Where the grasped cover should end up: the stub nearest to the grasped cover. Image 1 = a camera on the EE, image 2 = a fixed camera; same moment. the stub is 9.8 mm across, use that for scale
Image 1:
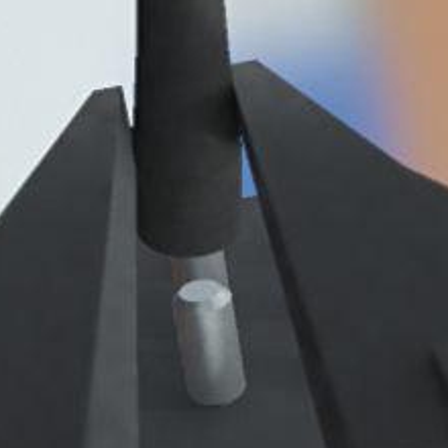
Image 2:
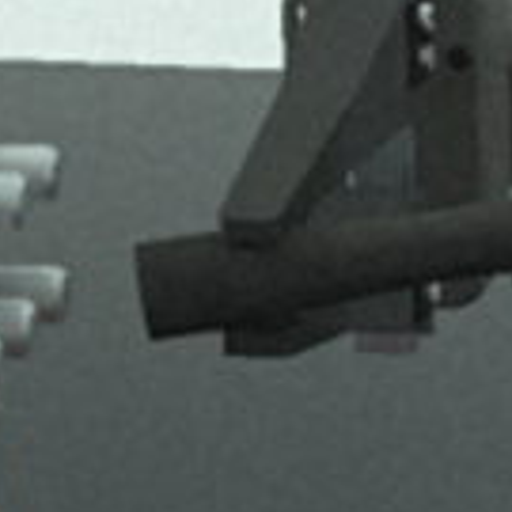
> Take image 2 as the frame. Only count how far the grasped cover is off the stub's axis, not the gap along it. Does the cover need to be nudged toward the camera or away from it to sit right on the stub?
Toward it
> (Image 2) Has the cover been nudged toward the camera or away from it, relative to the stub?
Away from it
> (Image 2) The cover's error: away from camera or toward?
Away from the camera.
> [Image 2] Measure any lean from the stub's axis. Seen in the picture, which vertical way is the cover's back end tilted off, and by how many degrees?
Up, 9°
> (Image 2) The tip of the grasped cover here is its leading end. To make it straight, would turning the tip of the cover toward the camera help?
No
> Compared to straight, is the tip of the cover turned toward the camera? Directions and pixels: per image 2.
Yes
